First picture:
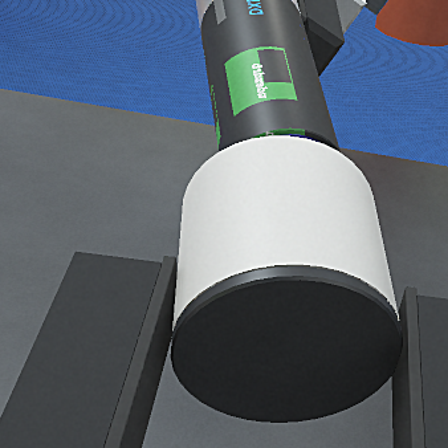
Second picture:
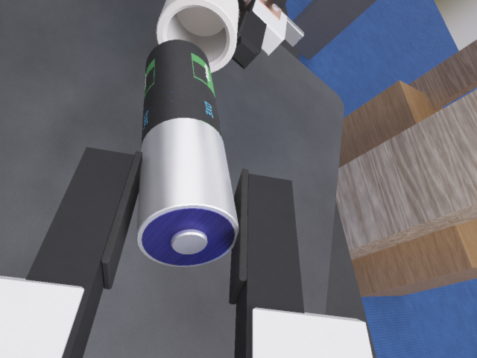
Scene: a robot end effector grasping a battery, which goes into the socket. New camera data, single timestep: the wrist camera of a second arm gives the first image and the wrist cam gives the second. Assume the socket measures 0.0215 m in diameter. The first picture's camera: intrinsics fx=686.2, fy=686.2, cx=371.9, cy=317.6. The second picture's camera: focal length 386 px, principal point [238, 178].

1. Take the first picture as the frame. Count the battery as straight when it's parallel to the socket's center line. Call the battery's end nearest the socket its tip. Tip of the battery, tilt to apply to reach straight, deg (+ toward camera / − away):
8°

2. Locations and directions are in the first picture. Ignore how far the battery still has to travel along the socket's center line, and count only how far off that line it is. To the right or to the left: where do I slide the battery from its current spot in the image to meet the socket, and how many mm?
To the left, 1.2 mm

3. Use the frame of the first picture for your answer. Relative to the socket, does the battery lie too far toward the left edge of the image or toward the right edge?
It lies too far toward the right edge.

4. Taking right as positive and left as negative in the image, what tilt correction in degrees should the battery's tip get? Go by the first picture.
-6°

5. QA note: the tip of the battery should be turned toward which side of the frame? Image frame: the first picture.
Left

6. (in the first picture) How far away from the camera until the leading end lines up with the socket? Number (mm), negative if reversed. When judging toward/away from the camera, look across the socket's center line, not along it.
-5.2

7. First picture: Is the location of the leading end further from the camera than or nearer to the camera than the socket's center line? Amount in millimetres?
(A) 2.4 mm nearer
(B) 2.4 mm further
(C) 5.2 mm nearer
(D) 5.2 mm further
D
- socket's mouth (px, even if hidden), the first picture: [280, 216]
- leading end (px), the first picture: [285, 177]
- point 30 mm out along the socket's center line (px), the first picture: [273, 109]
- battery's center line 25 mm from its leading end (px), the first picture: [264, 86]
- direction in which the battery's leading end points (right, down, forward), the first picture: [0.22, 0.82, -0.53]
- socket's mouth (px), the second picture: [196, 39]
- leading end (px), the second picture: [178, 69]
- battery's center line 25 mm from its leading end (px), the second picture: [180, 112]
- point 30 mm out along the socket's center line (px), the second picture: [186, 85]
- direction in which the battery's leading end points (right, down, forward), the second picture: [-0.14, -0.70, 0.70]
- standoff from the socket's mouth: 16.5 mm
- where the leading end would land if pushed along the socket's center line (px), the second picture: [184, 45]
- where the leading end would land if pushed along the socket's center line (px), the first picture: [289, 241]
